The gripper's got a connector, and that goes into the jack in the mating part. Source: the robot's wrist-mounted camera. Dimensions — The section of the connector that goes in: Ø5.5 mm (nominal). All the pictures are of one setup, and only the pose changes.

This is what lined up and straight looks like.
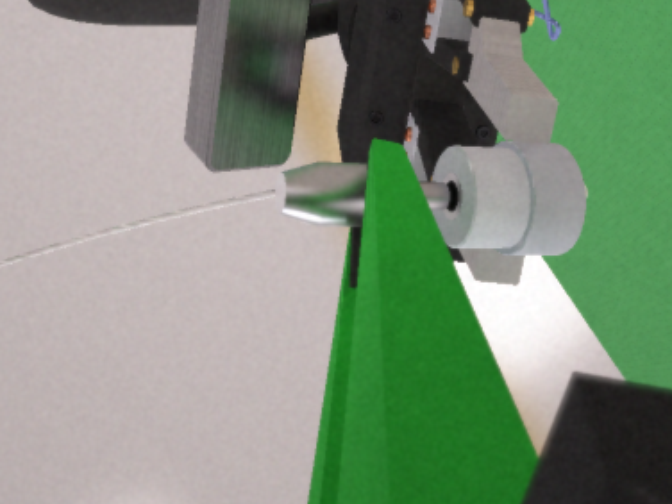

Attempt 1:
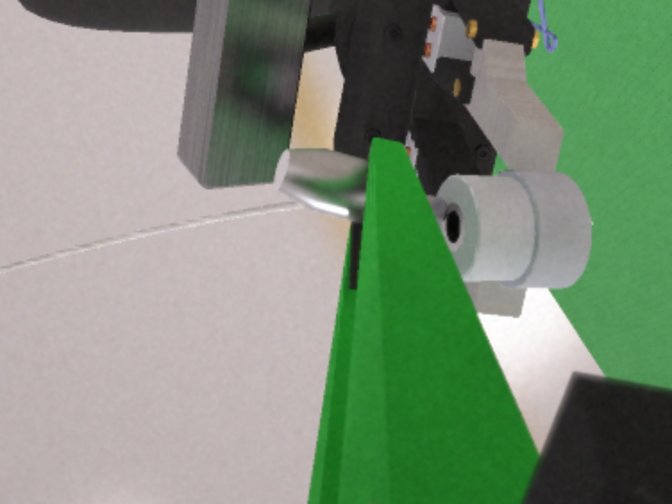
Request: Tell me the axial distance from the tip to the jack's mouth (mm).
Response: 0.5 mm

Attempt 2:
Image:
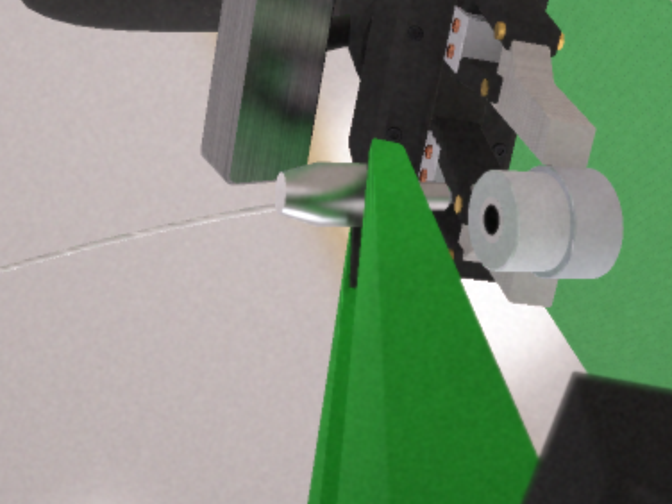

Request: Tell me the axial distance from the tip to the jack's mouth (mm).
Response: 10.4 mm

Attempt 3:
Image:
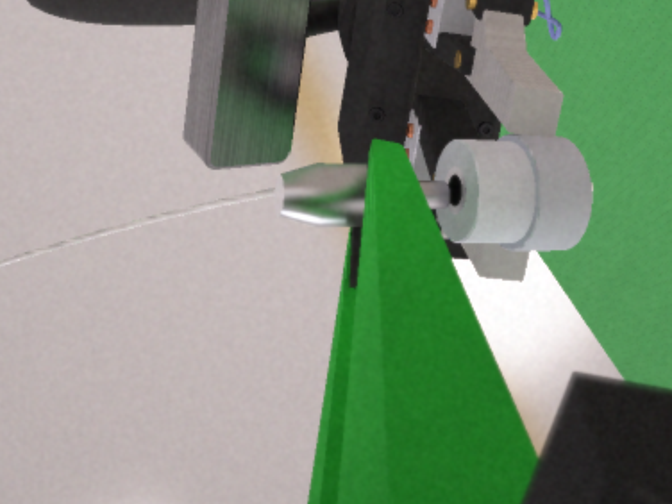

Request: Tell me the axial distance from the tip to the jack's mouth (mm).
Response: 0.2 mm

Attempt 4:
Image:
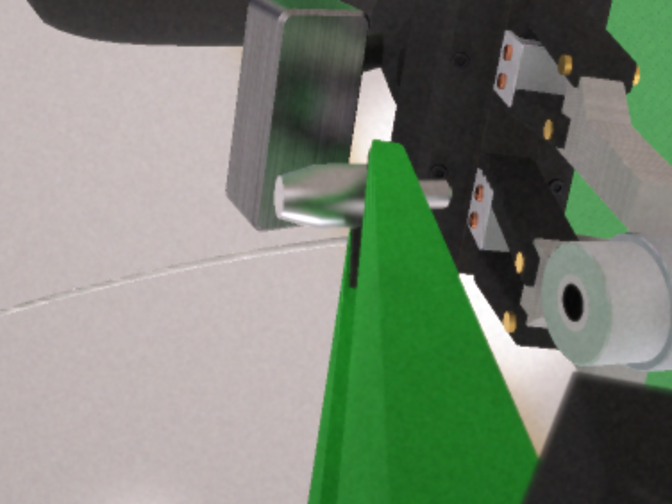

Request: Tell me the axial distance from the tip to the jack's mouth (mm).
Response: 11.1 mm

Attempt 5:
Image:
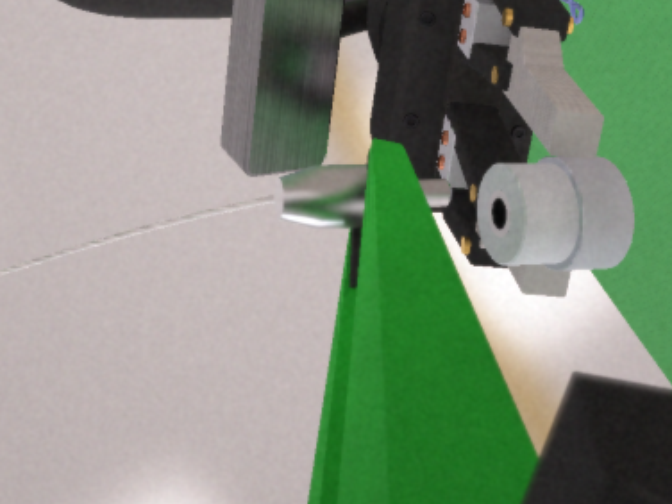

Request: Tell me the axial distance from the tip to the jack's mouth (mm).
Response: 10.6 mm

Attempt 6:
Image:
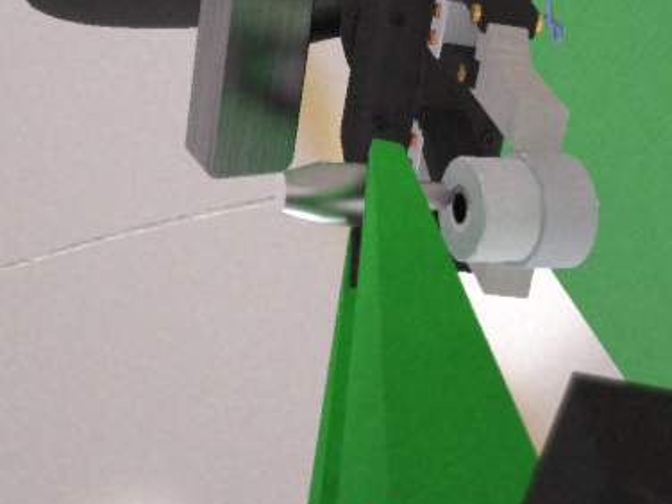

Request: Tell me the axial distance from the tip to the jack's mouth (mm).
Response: 0.9 mm

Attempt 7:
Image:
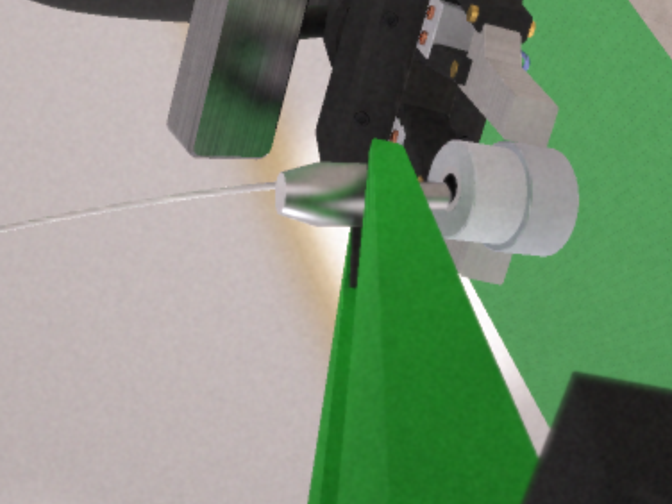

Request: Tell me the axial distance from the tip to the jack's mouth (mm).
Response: 2.3 mm
